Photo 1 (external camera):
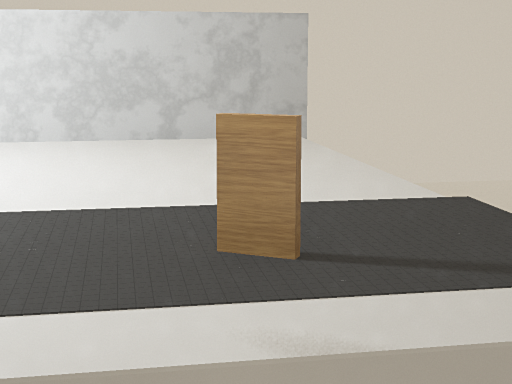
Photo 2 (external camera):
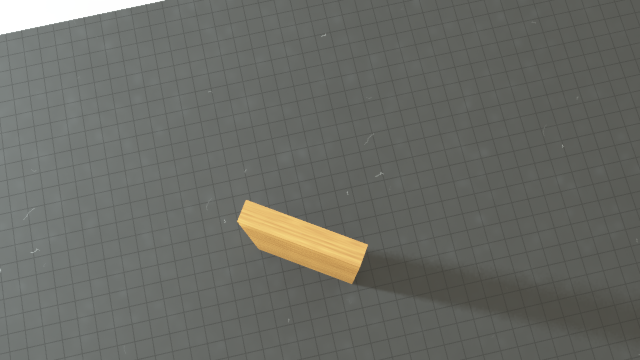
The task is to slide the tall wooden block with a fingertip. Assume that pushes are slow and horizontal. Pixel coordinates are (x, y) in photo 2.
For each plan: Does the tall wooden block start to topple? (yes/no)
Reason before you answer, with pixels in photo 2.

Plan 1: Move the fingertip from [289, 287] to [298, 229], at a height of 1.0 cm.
Center of mass: [305, 247]
The push is 1.0 cm up, and the edge of the base is 0.7 cm past the center of mass.
Tipping takes table friction over about 0.7, and most tables have less.
Answer: no
